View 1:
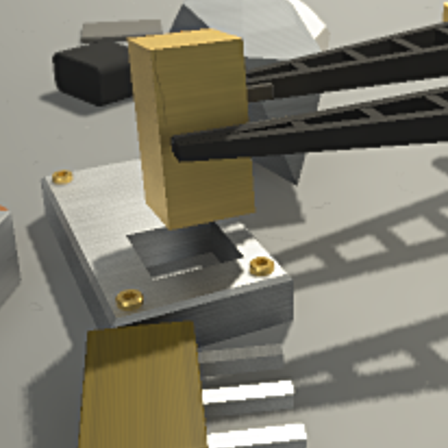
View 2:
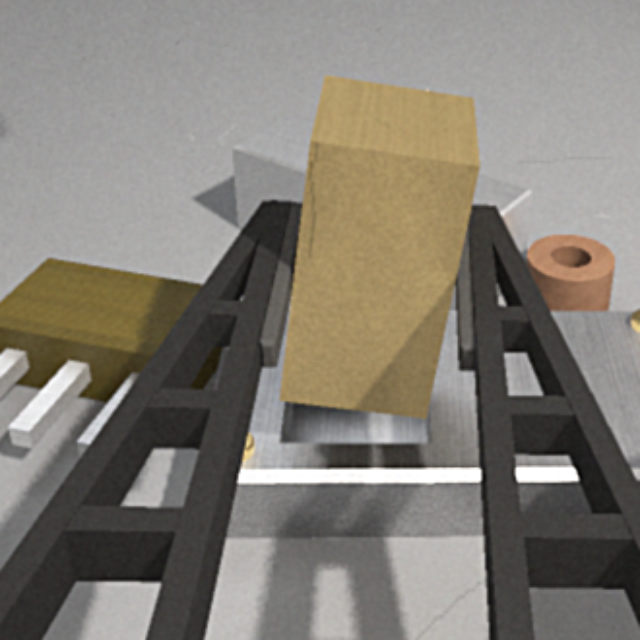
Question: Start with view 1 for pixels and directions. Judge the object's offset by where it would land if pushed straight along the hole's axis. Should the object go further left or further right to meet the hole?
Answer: left
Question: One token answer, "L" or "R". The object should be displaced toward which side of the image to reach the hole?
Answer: L
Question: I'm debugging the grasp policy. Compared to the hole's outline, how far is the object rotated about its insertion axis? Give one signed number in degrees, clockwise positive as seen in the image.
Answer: 2°
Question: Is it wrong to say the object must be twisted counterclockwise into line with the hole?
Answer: No
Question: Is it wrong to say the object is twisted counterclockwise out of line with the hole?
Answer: Yes
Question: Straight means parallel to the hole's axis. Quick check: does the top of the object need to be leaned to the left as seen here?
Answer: No.
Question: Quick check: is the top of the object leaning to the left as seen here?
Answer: Yes.
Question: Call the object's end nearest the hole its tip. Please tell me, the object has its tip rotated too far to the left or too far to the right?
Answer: Too far to the right.
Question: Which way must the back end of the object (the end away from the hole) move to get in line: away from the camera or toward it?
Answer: Toward it
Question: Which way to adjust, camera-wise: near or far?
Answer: Near.
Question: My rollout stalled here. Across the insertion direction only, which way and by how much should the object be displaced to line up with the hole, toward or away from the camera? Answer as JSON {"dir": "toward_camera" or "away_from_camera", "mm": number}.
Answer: {"dir": "toward_camera", "mm": 1.6}
